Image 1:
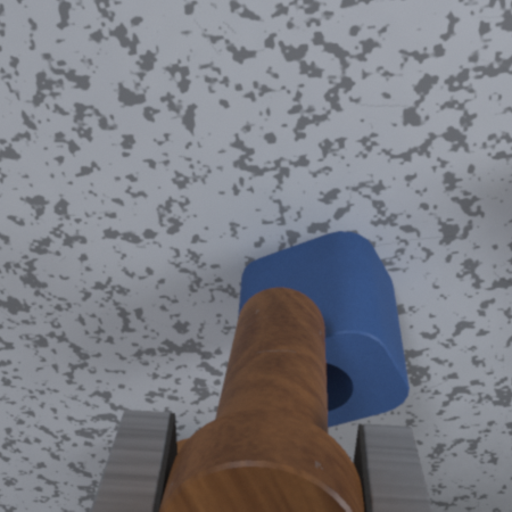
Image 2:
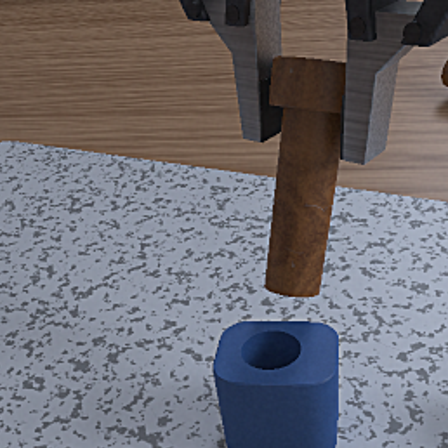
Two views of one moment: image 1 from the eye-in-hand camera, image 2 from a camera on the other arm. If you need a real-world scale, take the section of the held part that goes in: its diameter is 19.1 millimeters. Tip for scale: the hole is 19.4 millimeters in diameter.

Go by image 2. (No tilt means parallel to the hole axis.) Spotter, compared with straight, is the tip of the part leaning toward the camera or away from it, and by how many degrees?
Toward the camera, 18.7°

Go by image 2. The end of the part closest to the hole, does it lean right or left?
It leans left.

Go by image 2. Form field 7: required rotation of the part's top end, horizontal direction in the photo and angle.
Left, 10.8°

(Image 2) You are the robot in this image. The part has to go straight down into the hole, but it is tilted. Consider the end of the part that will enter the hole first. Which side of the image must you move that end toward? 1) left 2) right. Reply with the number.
2

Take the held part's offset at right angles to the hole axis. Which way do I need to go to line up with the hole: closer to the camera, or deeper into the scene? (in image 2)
Closer to the camera.

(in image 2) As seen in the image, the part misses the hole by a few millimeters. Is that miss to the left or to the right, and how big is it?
To the right, 8.4 mm
